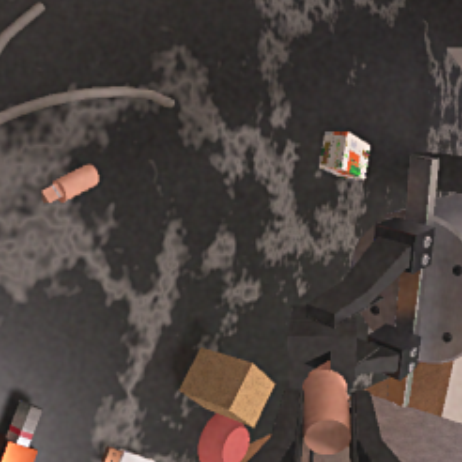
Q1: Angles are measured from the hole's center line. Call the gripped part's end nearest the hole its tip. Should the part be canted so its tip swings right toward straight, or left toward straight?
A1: Right

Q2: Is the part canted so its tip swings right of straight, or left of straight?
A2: Left

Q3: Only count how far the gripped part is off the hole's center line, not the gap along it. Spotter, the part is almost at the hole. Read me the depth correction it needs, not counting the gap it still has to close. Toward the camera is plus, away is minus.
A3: -3.9 mm

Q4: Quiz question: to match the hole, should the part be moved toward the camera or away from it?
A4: Away from it
